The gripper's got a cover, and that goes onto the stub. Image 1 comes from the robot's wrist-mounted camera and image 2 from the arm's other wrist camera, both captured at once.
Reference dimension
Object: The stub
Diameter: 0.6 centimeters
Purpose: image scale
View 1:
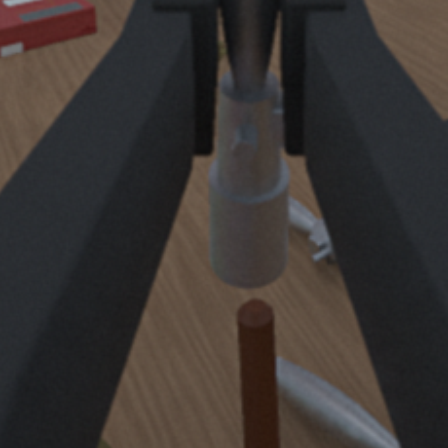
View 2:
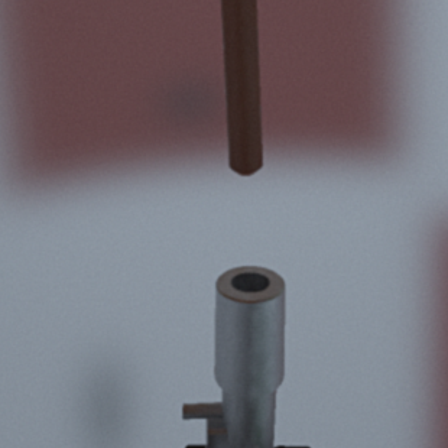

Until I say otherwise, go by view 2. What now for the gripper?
Swing the cover's back end 3° right and 11° to the far side, pivoting on its leading end. Shift the cover 9.3 mm to the far side. Then guide it straight on.

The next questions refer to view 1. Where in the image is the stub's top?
(254, 305)

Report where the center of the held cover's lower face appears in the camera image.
(248, 258)

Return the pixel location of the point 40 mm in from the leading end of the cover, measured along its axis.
(249, 20)

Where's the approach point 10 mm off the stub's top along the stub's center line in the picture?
(251, 247)

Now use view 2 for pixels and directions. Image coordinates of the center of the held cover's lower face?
(250, 282)

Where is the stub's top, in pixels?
(246, 171)

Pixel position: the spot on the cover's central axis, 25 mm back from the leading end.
(248, 432)

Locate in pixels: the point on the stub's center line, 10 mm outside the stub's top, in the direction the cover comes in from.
(248, 223)

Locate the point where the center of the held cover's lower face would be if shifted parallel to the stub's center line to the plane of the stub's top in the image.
(246, 201)

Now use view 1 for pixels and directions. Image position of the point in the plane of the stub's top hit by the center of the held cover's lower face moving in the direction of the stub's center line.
(253, 348)
